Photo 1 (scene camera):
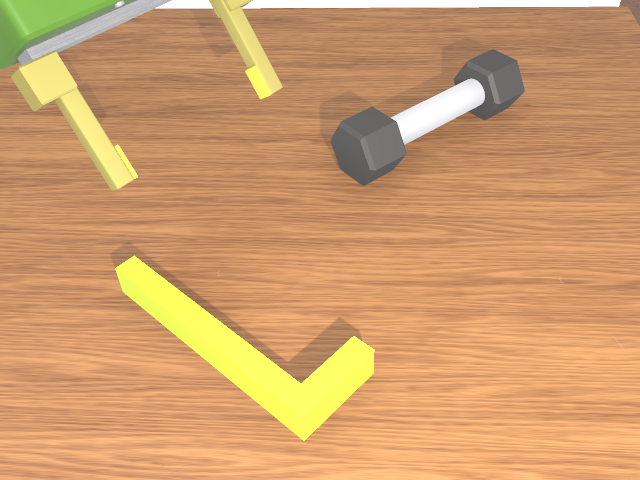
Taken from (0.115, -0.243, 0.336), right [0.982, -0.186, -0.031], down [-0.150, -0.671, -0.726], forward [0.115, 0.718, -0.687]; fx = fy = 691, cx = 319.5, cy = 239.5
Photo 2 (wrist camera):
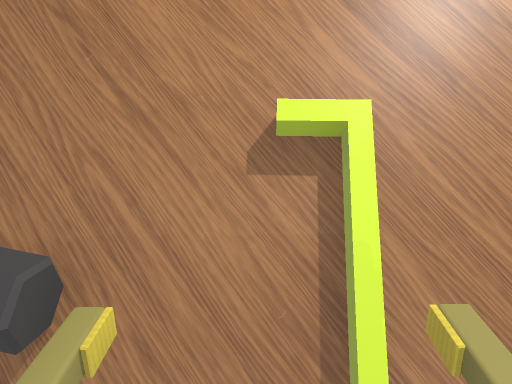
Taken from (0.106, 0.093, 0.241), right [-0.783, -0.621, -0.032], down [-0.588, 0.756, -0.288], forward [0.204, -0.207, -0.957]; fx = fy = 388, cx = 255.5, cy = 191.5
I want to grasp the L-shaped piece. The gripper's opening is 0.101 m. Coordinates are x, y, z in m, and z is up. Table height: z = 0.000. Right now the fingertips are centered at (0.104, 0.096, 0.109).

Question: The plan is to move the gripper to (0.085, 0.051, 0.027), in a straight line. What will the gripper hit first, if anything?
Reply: Nothing
